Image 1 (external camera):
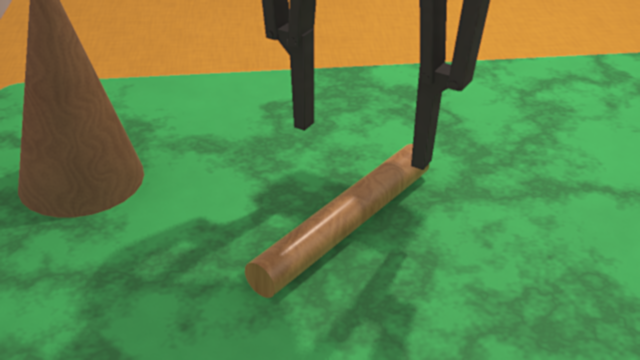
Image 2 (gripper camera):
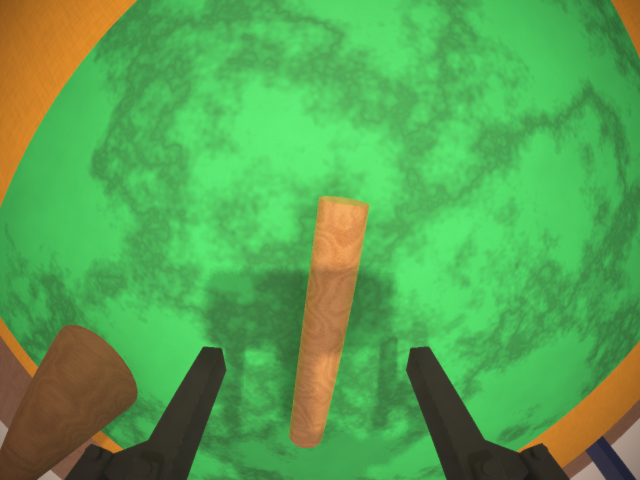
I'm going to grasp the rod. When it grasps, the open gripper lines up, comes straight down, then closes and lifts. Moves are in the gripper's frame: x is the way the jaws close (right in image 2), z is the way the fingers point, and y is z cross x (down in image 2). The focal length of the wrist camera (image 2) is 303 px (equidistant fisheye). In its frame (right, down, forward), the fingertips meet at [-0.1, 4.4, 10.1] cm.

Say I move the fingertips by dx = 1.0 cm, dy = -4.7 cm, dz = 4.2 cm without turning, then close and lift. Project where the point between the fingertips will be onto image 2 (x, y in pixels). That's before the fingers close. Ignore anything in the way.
[340, 210]

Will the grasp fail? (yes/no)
no
